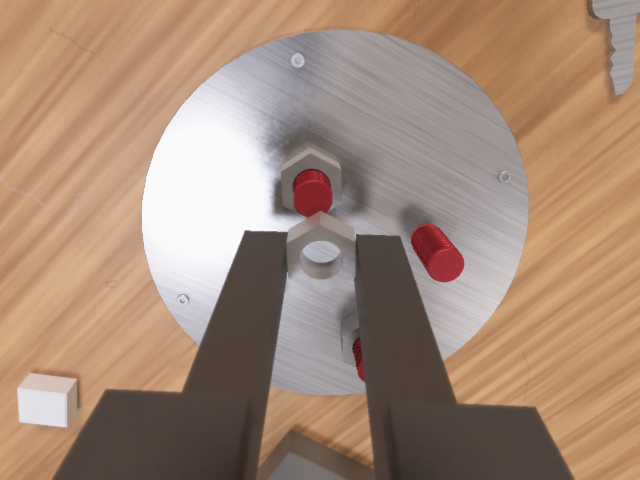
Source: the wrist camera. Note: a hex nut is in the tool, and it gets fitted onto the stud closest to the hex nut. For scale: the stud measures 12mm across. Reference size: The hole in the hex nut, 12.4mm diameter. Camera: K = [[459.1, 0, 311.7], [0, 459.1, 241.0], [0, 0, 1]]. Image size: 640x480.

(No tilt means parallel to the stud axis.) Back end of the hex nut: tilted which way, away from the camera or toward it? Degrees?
Away from the camera, 4°
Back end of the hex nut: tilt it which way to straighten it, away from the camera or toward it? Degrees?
Toward the camera, 4°
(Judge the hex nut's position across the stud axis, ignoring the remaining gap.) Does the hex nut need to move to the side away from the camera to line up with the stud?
No
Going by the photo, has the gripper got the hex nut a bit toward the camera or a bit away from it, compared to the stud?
A bit away from the camera, 14.0 mm.
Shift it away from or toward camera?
Toward
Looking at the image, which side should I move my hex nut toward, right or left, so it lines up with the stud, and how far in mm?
Left, 0.8 mm
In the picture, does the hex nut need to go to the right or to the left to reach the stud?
It needs to go to the left.
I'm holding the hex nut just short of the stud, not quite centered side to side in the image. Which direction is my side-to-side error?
Rightward.
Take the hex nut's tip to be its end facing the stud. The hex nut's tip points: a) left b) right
b
